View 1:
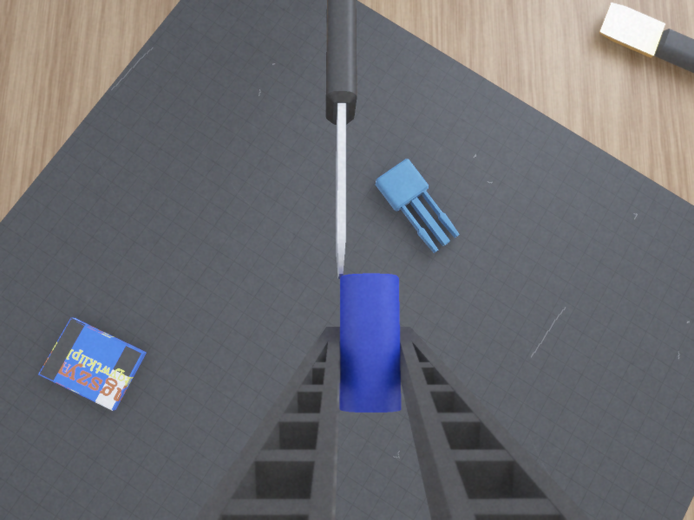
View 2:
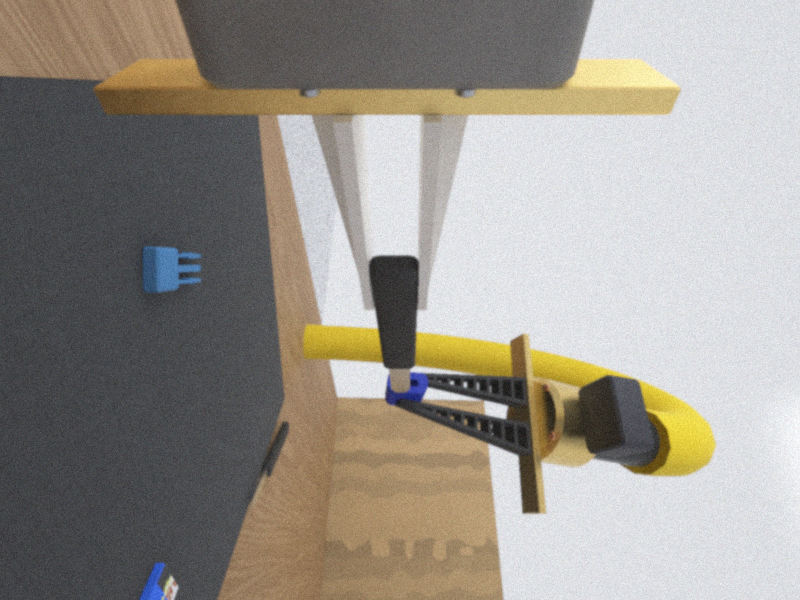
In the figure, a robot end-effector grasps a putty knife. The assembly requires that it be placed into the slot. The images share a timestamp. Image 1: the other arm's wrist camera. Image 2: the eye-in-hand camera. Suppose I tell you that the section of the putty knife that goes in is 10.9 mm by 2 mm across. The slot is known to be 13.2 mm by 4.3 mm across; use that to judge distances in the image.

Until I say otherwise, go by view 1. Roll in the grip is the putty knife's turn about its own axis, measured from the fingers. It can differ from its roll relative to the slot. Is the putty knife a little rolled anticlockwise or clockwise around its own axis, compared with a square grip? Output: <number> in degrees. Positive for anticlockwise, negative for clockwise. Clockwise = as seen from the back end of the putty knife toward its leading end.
0.0
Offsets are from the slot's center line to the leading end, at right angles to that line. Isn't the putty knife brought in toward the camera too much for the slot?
No
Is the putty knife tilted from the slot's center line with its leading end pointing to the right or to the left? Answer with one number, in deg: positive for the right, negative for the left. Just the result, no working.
0.0
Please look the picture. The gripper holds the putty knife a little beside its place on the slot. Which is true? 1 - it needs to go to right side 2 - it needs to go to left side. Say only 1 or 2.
1
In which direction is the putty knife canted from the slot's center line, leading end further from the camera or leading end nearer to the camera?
Nearer
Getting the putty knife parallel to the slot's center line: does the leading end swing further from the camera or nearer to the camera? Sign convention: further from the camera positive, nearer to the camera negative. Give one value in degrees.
+5.6
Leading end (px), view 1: [340, 276]
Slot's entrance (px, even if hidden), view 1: [367, 280]
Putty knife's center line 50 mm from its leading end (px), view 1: [340, 102]
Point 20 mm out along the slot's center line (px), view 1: [366, 201]
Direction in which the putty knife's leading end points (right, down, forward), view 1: [0.00, 0.97, -0.26]
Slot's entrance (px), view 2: [407, 382]
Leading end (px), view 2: [400, 391]
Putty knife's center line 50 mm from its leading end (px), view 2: [399, 359]
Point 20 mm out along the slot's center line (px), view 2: [410, 370]
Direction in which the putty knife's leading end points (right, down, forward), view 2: [0.00, 0.49, 0.87]
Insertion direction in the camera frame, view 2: [-0.10, 0.49, 0.87]
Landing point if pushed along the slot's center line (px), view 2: [400, 392]
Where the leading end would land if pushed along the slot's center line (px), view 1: [340, 282]
